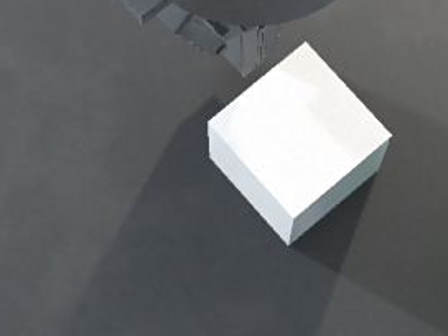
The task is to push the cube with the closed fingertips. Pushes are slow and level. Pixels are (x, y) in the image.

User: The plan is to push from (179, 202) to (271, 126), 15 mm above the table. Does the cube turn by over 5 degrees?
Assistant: Yes
